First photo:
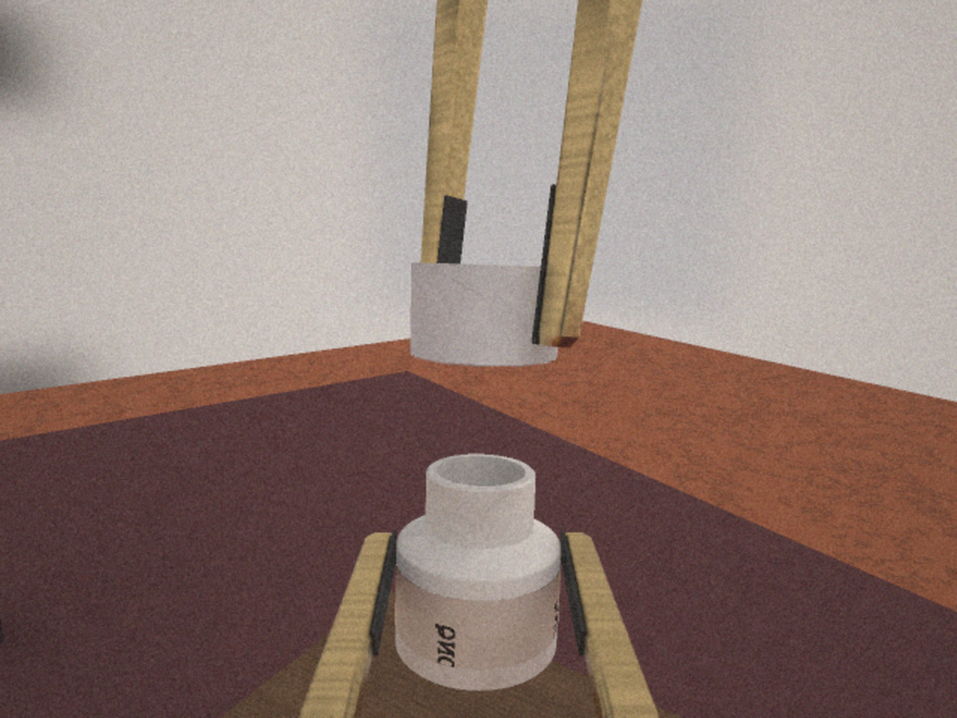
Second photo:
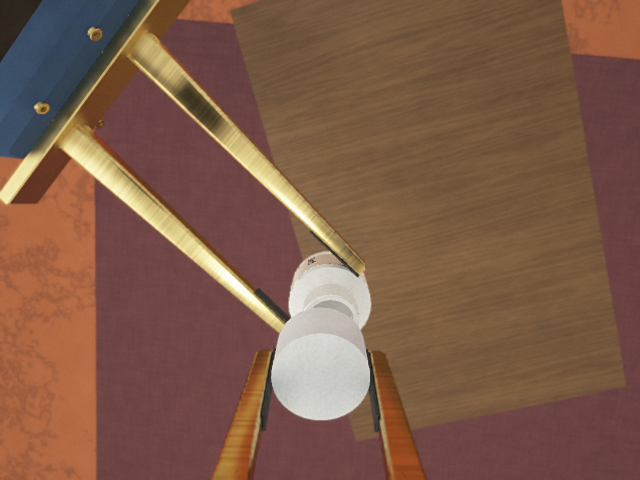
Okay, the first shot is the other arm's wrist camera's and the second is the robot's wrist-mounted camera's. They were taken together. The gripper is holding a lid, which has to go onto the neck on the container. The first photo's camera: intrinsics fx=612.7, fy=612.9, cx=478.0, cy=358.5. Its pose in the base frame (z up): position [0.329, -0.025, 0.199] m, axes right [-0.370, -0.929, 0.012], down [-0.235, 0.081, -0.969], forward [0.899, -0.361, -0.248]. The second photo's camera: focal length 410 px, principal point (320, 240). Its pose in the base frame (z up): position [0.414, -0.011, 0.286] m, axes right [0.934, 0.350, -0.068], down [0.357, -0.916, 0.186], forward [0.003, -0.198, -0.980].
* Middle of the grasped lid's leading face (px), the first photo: (483, 354)
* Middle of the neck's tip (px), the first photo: (481, 470)
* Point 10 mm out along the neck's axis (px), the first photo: (482, 419)
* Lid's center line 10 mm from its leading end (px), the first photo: (485, 298)
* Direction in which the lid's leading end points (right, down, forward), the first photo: [-0.03, 0.99, 0.15]
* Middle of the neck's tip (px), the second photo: (330, 322)
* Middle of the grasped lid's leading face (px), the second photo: (320, 347)
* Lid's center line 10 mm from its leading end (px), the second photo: (320, 365)
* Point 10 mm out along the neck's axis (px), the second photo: (331, 336)
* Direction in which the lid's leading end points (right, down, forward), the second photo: [0.01, -0.26, 0.96]
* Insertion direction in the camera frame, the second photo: [0.01, -0.26, 0.96]
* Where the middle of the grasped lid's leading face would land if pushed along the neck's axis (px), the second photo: (321, 313)
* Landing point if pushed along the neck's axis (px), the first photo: (479, 478)
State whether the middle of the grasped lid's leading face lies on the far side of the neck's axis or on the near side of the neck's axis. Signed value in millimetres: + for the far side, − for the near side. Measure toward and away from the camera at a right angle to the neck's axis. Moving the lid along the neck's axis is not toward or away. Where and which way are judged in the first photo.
-4.7
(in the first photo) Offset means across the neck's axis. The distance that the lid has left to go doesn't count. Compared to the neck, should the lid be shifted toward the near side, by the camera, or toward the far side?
Toward the far side, 4.7 mm.
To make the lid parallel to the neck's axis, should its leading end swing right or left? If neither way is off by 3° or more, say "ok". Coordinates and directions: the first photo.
ok
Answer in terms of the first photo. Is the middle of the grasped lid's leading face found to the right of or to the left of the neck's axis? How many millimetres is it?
0.2 mm left
